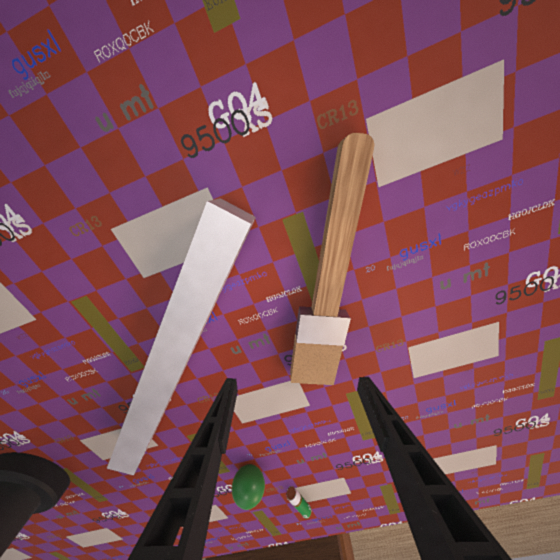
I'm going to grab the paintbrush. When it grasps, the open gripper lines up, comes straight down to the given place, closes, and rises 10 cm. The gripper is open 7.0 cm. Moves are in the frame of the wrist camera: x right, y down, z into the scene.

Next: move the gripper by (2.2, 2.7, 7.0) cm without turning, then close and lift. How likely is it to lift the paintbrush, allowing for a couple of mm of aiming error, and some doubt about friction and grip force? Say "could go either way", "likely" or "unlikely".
likely

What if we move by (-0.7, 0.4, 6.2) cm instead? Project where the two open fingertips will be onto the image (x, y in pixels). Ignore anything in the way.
(243, 355) and (324, 354)

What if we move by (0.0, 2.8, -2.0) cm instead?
(229, 462) and (372, 460)

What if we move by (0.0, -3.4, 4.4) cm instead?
(248, 314) and (337, 313)
